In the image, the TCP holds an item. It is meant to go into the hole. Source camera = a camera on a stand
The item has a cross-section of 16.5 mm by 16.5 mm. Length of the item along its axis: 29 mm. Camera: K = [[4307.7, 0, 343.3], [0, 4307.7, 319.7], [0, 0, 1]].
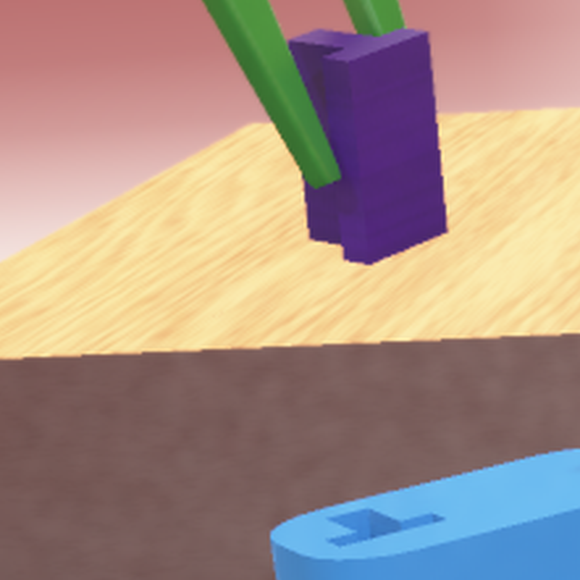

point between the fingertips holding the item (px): (375, 164)
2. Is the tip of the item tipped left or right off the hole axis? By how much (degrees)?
2 degrees left
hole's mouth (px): (370, 523)
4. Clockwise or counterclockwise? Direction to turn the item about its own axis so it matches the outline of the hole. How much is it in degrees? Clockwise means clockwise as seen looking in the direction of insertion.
23 degrees clockwise
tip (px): (366, 241)
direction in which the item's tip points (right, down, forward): [0.10, 0.94, 0.31]
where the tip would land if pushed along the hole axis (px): (407, 514)
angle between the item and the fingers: 24 degrees
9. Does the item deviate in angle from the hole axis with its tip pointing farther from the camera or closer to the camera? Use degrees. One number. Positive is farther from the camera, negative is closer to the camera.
7
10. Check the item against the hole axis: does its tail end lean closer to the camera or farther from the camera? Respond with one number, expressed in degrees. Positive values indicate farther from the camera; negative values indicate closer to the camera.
-7
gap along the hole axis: 40 mm
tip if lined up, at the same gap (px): (328, 248)
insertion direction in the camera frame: [0.15, 0.97, 0.19]
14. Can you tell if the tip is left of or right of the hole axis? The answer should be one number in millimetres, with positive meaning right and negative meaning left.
5
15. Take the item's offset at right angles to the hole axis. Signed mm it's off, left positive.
-5 mm
